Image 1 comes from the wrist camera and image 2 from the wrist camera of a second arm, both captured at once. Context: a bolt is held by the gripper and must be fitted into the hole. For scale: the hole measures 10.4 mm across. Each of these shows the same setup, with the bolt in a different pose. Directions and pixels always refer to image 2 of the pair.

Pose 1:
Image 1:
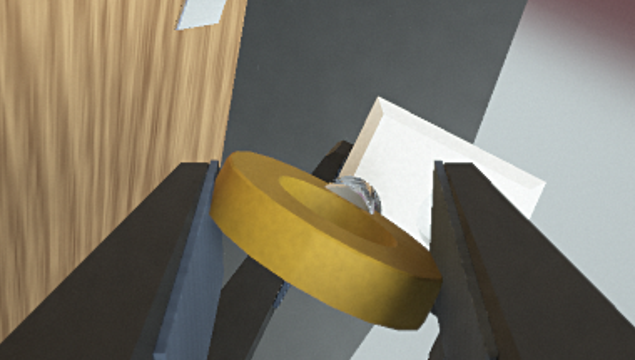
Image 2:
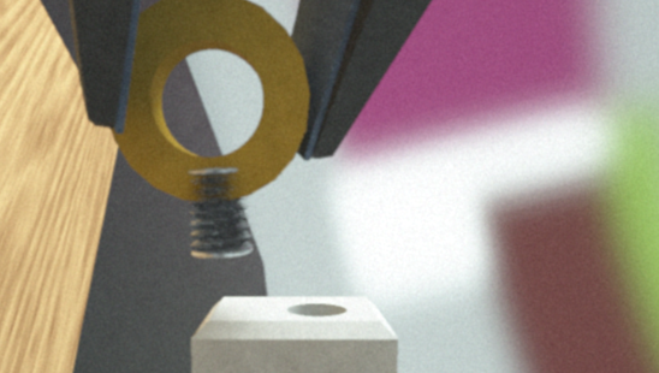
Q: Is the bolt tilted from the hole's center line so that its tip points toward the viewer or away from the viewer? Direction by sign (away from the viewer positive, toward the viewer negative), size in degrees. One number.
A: 1

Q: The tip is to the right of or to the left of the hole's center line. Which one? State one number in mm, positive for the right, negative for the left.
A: -15

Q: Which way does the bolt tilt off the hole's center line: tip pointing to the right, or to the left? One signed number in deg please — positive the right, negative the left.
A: 3

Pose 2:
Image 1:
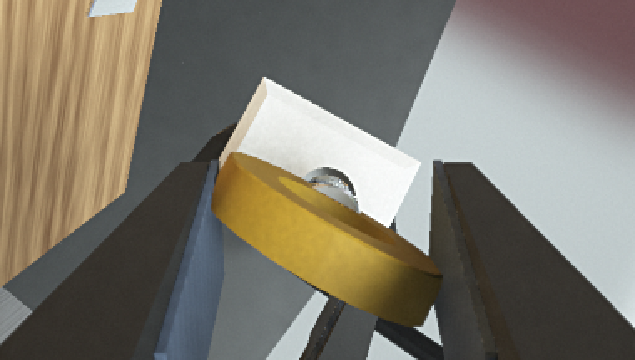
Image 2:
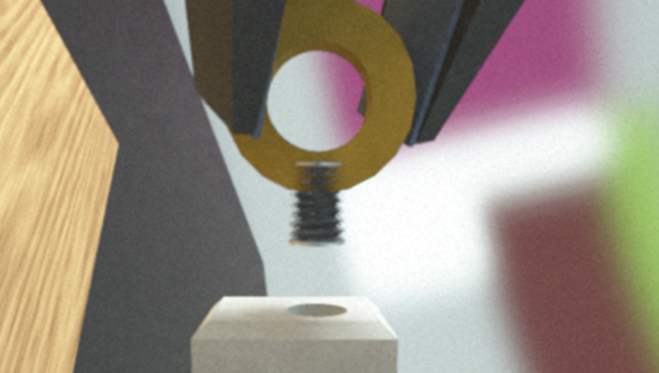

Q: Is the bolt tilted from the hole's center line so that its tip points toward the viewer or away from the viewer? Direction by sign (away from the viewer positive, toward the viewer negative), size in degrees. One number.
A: 0

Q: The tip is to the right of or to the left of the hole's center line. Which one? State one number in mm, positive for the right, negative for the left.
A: 0

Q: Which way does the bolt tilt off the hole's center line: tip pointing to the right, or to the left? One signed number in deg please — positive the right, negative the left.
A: 0

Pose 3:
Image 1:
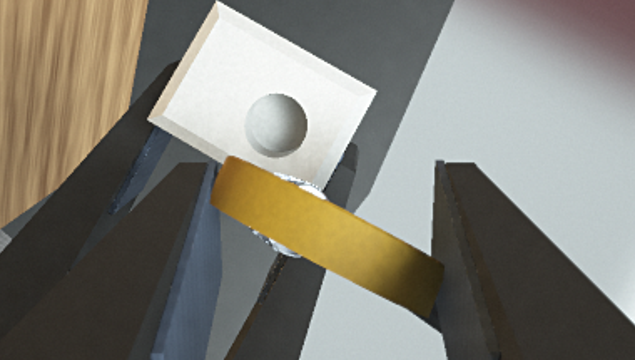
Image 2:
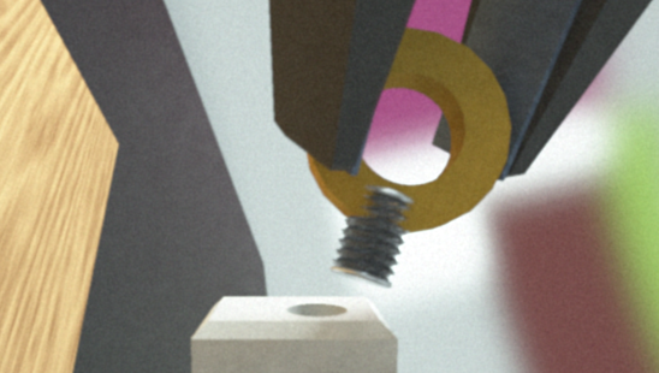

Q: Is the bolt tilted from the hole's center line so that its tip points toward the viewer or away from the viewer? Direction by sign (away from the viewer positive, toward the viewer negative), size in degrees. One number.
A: -13

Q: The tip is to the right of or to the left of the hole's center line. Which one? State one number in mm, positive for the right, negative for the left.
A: 7

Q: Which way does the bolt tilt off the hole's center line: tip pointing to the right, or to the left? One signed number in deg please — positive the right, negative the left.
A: -16

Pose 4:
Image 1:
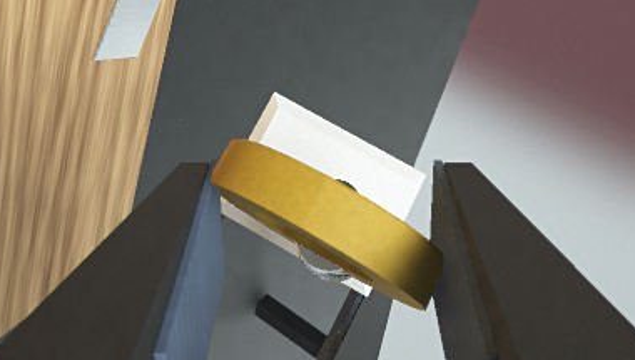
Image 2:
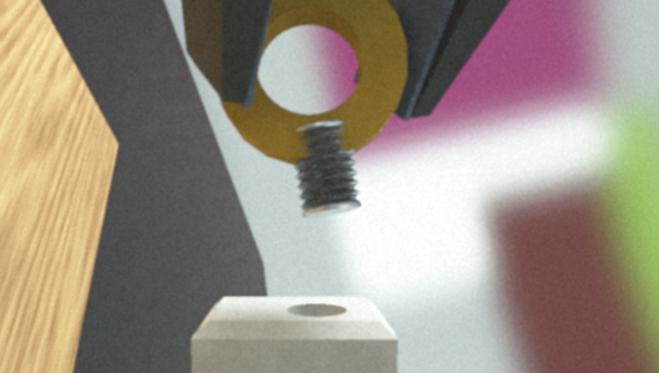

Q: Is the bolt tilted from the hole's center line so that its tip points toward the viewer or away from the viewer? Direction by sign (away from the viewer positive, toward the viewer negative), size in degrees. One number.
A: -8

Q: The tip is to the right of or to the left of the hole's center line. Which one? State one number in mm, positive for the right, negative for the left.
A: 2

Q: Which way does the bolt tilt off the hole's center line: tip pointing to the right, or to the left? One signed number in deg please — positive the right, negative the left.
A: 10
